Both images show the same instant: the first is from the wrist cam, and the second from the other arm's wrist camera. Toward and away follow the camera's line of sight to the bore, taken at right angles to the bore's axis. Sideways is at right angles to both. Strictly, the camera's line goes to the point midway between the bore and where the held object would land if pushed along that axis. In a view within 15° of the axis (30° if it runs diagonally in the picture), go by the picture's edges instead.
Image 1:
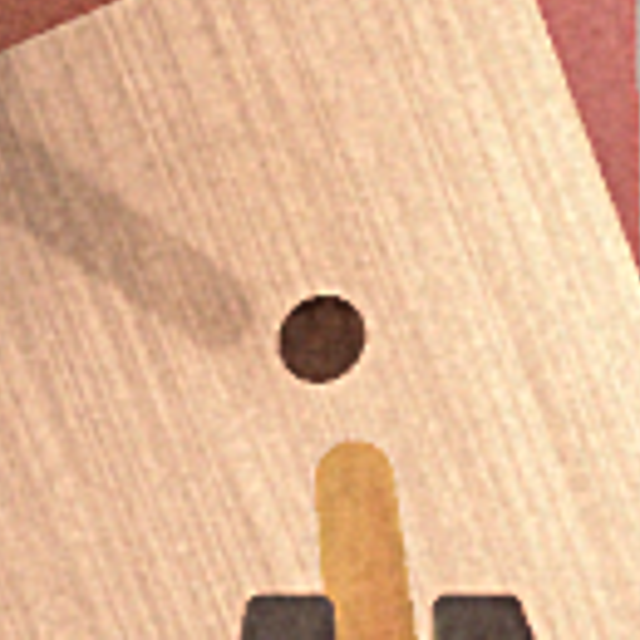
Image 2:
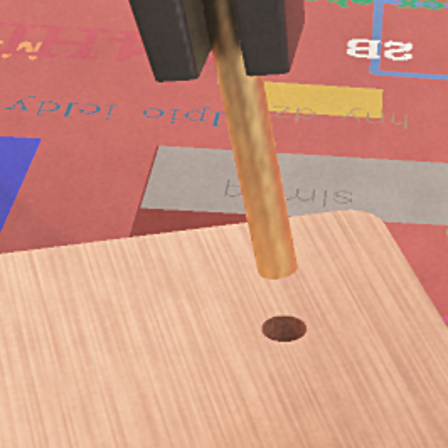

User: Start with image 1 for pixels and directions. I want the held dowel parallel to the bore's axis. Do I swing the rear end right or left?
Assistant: Right

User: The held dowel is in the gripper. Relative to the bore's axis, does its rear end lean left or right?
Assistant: Left
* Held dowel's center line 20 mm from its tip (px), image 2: (245, 106)
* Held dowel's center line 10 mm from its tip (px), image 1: (363, 567)
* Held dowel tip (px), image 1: (354, 480)
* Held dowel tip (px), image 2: (277, 269)
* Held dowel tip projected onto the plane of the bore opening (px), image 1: (320, 388)
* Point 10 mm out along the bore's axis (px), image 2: (281, 261)
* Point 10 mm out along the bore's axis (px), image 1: (353, 419)
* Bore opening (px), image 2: (284, 328)

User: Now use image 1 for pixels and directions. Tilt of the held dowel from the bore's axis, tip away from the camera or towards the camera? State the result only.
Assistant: Away

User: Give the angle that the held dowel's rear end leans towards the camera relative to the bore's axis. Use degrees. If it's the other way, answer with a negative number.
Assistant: +6.2

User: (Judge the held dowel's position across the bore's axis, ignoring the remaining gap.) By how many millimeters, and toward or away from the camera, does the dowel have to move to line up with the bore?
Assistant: 3.0 mm toward the camera.

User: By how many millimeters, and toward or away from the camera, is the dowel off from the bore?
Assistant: 3.0 mm away from the camera.
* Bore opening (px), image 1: (321, 339)
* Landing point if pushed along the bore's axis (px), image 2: (280, 343)

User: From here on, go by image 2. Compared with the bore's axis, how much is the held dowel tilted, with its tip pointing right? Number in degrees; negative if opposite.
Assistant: +8.0

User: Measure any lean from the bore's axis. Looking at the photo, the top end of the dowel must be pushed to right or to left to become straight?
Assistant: right
